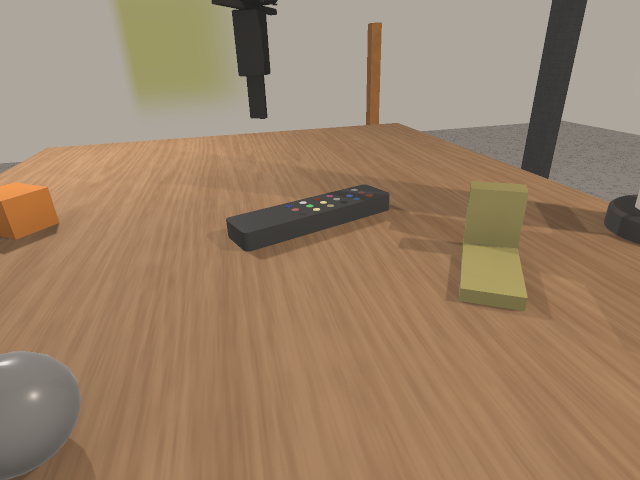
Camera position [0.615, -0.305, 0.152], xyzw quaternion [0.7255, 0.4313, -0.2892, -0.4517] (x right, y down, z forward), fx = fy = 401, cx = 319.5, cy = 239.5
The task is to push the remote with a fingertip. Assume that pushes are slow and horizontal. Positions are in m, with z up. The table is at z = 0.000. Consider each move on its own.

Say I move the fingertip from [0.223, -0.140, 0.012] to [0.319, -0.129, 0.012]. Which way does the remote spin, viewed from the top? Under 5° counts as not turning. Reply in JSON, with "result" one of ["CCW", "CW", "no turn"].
{"result": "CW"}

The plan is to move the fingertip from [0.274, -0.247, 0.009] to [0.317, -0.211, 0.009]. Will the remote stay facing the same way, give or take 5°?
No

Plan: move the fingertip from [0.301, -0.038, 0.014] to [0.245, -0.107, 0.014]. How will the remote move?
It slides, and turns counterclockwise by about 25° (seen from above).

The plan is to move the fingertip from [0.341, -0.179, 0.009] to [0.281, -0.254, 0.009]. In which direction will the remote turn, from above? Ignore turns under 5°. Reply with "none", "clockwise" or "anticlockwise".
clockwise

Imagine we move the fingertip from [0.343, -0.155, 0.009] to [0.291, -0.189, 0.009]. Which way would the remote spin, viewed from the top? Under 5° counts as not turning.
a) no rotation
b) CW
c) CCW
b
